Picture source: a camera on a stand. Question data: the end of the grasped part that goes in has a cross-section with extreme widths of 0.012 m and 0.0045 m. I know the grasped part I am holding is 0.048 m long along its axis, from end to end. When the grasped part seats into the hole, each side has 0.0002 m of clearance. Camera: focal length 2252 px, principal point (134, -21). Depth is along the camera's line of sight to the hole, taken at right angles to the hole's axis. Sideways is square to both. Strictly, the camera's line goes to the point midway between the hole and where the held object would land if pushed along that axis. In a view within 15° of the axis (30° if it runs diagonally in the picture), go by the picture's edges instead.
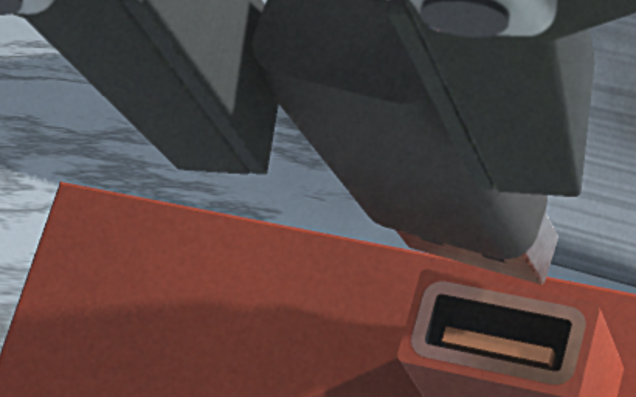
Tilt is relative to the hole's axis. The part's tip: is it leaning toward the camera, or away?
away
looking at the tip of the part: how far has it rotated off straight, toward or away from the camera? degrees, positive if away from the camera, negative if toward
+5°
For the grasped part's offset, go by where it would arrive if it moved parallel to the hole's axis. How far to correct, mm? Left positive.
2.3 mm
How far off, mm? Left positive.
-2.3 mm
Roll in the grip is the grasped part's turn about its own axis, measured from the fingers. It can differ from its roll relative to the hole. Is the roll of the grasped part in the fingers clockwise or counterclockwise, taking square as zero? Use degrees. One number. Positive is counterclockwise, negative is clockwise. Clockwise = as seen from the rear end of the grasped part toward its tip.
-11
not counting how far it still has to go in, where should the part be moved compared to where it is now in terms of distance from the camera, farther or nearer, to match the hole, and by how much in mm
nearer, 2.7 mm
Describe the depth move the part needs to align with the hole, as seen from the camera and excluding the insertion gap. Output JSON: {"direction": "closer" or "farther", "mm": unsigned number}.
{"direction": "closer", "mm": 2.7}
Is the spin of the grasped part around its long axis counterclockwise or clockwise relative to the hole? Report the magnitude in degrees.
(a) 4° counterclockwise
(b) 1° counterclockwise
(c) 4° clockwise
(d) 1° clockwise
c
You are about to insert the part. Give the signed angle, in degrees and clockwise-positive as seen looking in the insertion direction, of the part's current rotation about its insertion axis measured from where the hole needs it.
+4°
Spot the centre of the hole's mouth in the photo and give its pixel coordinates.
(497, 332)
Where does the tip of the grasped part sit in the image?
(482, 241)
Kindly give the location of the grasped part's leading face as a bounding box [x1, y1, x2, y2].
[407, 198, 560, 286]
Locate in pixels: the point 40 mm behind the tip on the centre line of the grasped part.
(377, 82)
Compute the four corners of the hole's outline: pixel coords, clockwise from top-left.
(437, 292), (573, 320), (560, 372), (423, 343)
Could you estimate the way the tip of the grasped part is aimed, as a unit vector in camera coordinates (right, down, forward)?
[0.31, 0.37, 0.87]
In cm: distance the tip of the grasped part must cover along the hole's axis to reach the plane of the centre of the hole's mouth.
1.26 cm
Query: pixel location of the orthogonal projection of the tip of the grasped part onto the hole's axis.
(471, 281)
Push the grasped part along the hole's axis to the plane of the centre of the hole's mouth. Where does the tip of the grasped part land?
(508, 294)
